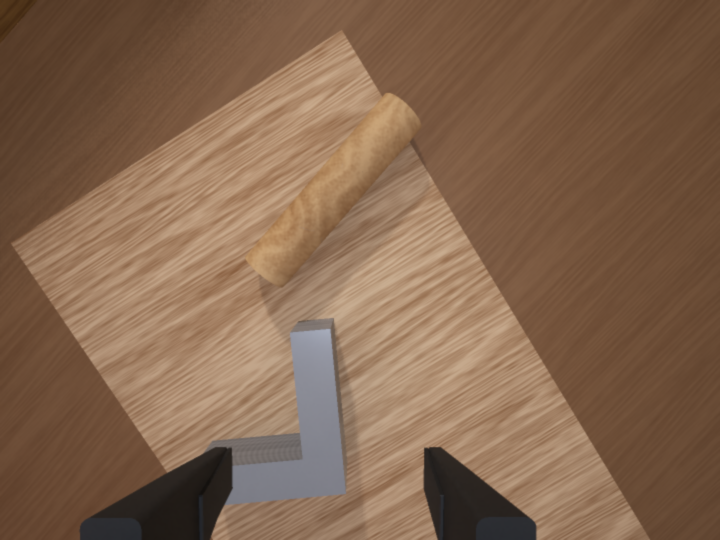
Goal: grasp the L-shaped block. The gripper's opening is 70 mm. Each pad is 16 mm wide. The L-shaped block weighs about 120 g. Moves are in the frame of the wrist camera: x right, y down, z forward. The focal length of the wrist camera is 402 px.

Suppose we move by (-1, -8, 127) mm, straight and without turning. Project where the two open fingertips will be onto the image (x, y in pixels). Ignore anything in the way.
(289, 364) and (392, 364)

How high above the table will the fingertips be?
-5 mm

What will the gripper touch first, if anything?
The table

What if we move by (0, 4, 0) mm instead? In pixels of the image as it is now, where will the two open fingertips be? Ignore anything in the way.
(232, 477) and (423, 477)

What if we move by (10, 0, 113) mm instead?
(303, 382) and (411, 382)

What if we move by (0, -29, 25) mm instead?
(251, 371) and (414, 371)

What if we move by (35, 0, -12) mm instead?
(325, 485) and (532, 485)
